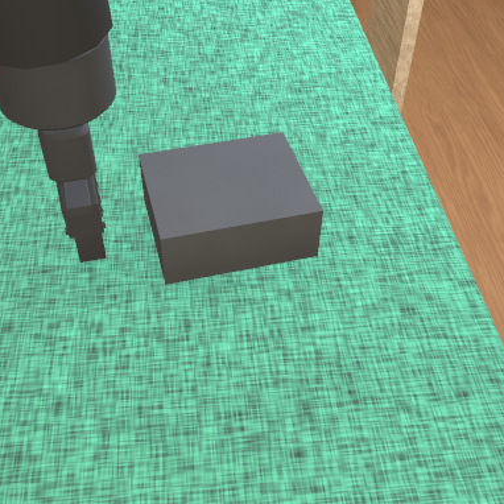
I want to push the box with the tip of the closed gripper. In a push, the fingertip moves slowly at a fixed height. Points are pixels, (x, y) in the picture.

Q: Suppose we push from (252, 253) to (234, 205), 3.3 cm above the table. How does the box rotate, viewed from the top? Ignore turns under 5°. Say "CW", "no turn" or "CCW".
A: no turn
